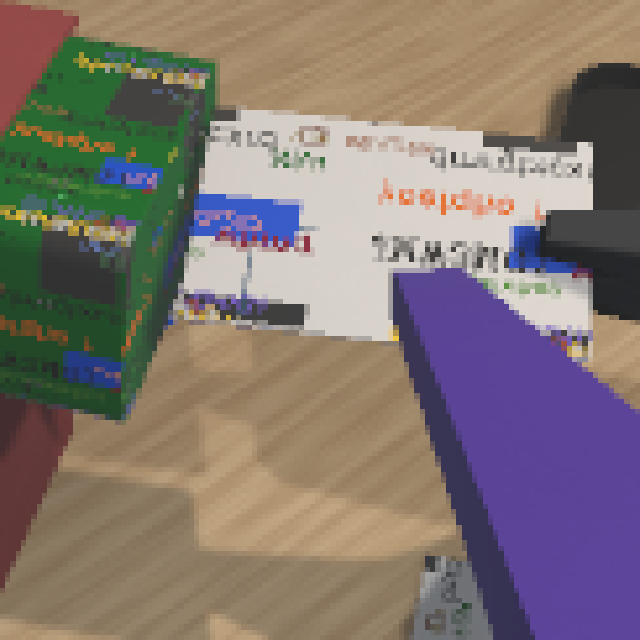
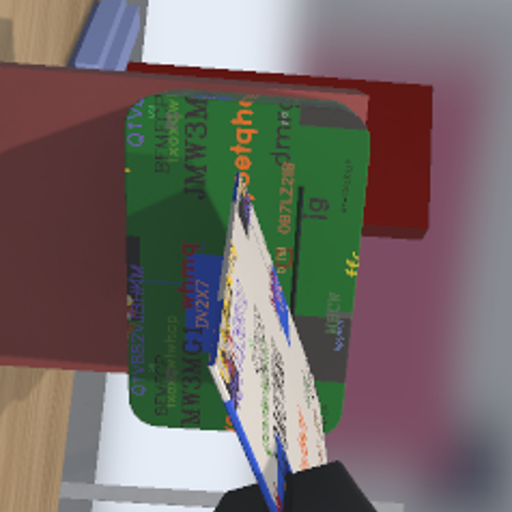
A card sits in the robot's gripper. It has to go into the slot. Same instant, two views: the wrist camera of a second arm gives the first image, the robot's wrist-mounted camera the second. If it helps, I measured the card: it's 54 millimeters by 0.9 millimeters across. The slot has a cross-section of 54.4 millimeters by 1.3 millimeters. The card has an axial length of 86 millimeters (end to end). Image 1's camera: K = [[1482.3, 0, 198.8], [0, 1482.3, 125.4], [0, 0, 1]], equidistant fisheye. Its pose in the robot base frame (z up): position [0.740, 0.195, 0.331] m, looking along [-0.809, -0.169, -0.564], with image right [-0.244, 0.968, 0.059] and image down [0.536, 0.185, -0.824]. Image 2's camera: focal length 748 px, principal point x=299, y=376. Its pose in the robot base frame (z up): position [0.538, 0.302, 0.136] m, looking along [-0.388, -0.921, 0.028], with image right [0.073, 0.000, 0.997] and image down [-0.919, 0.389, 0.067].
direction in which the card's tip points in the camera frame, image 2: [-0.04, -0.47, 0.88]
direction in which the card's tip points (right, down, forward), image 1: [-0.99, -0.10, 0.12]
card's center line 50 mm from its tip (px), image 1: x=425, y=232
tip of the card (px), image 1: x=195, y=208

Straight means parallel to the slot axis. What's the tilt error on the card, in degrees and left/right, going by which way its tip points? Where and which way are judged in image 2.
2.6° left

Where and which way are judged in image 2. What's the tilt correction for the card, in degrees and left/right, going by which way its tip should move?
2.6° right
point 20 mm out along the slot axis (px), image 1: x=271, y=196
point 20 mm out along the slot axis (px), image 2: x=291, y=337

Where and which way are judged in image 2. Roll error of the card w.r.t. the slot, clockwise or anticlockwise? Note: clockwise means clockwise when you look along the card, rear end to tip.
anticlockwise
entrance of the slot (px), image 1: x=181, y=179
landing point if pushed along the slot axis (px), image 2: x=280, y=284
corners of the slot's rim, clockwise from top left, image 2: x=298, y=190, x=303, y=191, x=287, y=410, x=282, y=410
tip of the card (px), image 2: x=280, y=290
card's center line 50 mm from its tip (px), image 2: x=285, y=404

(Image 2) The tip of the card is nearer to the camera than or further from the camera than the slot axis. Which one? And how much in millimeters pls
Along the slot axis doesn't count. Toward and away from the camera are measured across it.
nearer, 5 mm

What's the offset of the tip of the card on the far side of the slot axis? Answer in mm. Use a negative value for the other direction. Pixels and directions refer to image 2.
-5

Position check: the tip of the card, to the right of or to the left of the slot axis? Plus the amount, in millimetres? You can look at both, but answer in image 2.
left, 3 mm

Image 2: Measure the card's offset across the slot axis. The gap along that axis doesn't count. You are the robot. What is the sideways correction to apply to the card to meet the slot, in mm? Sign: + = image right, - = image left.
+3 mm

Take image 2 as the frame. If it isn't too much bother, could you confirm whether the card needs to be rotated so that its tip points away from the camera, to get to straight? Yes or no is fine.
Yes

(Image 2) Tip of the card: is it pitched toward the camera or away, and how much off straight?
Toward, 5.1°
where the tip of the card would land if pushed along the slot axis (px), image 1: x=175, y=204
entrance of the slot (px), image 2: x=292, y=307
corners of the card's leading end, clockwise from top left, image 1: x=212, y=110, x=212, y=113, x=176, y=313, x=176, y=311
